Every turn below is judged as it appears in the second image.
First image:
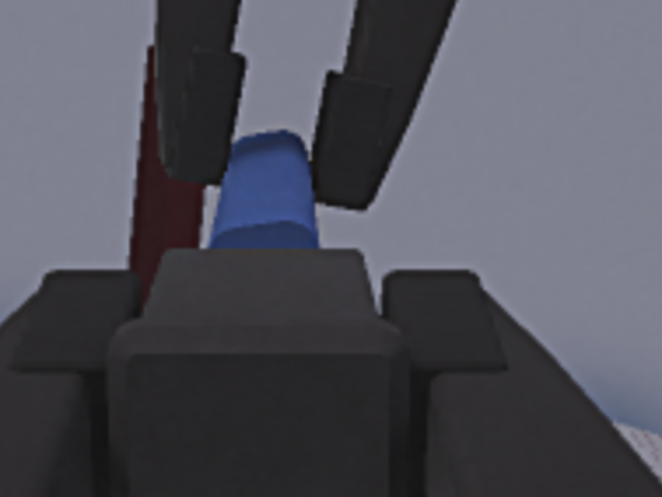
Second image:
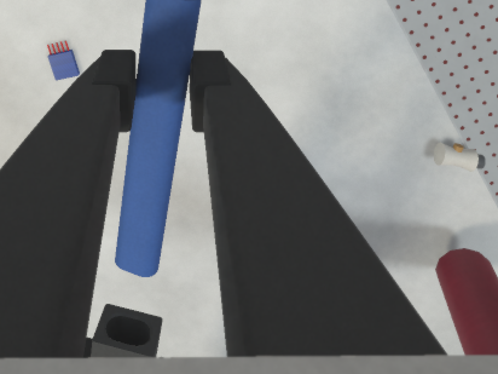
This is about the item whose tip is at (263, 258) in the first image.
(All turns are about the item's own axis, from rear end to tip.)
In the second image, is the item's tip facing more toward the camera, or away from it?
away

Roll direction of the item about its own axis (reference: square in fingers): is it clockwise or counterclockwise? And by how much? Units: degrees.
19 degrees clockwise

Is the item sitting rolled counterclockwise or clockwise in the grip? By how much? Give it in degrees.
19 degrees clockwise
